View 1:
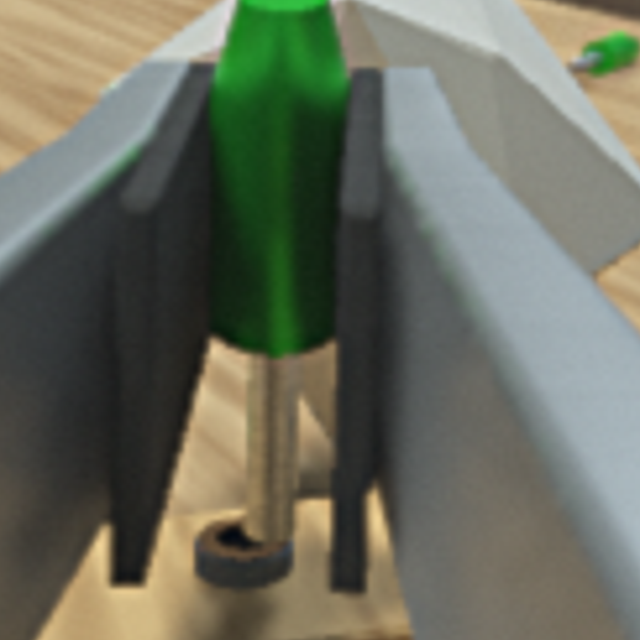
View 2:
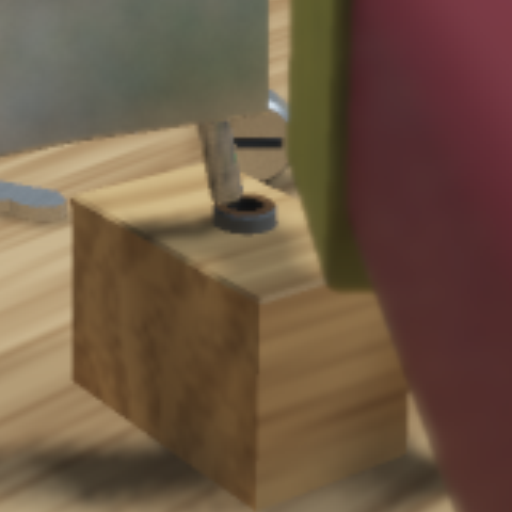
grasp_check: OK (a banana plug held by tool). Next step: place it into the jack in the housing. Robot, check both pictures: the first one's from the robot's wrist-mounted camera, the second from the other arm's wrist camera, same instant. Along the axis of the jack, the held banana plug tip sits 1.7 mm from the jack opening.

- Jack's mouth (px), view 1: [244, 537]

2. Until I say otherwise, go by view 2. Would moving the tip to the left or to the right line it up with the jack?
Right

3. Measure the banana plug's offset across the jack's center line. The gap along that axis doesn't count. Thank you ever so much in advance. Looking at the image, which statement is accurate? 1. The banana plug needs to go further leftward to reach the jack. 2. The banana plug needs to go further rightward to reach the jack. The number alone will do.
2
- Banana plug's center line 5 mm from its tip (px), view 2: [220, 161]
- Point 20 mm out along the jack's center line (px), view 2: [247, 45]
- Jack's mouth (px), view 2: [245, 204]
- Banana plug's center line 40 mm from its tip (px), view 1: [282, 45]

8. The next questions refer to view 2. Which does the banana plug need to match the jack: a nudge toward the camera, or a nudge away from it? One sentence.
It needs a nudge away from the camera.
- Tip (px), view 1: [270, 533]
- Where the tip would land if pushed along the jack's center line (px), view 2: [227, 213]
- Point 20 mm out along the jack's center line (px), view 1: [252, 284]
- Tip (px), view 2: [228, 199]

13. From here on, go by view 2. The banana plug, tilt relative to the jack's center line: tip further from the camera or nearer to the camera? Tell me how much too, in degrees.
Further, 4 deg

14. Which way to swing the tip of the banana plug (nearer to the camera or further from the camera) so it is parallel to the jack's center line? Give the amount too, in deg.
Nearer, 4 deg
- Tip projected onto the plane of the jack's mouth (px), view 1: [269, 555]

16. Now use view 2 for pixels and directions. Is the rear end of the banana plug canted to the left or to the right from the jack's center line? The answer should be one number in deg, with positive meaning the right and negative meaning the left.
-11
